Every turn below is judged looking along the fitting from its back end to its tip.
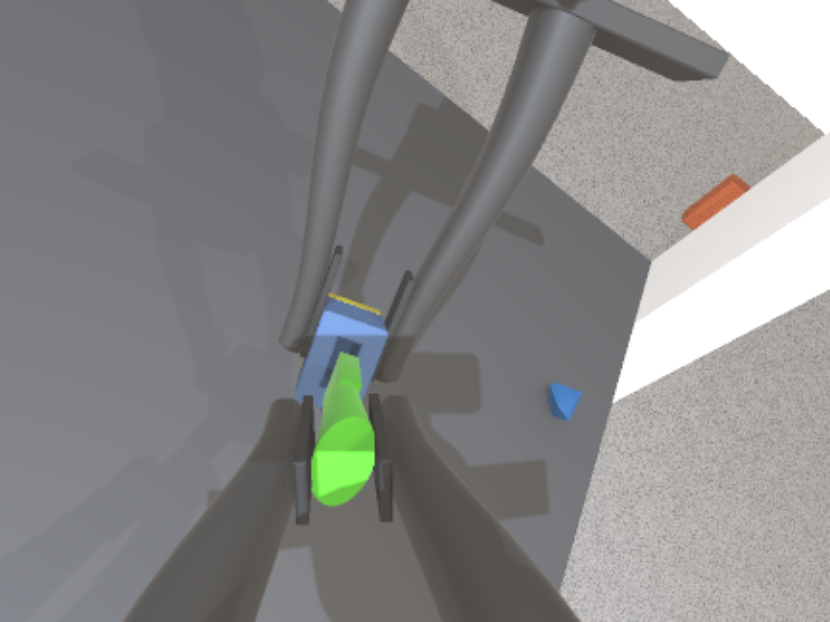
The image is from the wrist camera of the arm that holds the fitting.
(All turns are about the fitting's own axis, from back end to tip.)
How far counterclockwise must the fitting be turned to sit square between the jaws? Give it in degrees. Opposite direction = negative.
+21

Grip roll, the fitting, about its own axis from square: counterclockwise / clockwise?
clockwise
